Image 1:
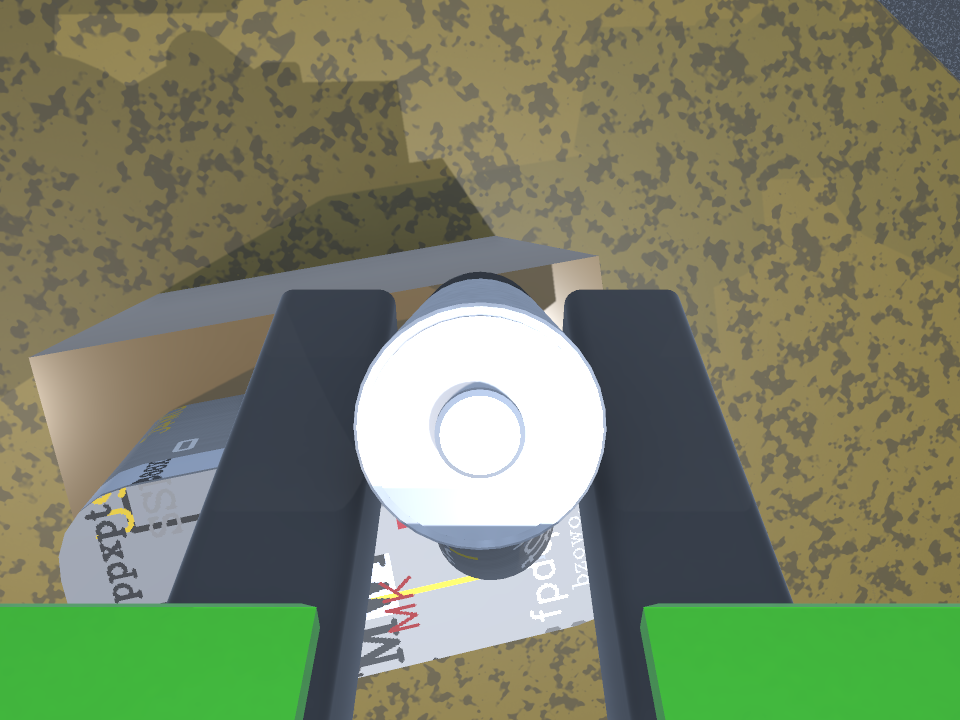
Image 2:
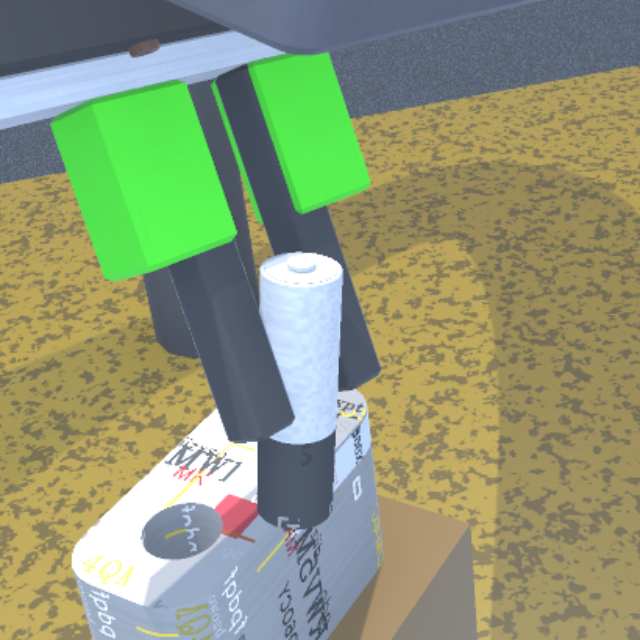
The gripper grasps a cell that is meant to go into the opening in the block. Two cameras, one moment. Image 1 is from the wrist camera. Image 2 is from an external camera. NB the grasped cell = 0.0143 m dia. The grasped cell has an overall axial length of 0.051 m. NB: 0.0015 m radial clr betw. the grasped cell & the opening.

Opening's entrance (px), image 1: (495, 523)
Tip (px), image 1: (479, 333)
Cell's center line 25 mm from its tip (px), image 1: (479, 365)
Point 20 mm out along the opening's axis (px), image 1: (526, 585)
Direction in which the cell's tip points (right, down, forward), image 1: [0.00, -0.14, 0.99]
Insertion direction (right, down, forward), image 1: [-0.16, -0.18, 0.97]
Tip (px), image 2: (294, 508)
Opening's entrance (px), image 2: (181, 530)
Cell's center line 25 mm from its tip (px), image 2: (297, 393)
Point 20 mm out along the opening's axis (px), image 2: (165, 455)
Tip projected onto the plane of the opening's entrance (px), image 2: (305, 574)
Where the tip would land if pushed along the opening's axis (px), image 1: (459, 315)
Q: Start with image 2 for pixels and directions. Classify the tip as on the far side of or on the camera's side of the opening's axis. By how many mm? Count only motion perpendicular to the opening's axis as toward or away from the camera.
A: 20.4 mm to the camera's side
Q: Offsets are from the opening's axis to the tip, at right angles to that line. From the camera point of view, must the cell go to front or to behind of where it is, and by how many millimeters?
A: To behind, 20.4 mm
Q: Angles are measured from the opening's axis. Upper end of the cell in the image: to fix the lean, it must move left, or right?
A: left
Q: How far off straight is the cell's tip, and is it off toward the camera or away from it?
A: 4°, toward the camera
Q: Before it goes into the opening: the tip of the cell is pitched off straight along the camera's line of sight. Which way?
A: Toward the lens
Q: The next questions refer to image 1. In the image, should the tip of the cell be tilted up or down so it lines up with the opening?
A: up
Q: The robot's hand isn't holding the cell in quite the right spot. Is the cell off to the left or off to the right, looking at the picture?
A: It's off to the left.
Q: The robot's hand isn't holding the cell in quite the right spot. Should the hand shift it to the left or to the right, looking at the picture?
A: It should shift it to the right.
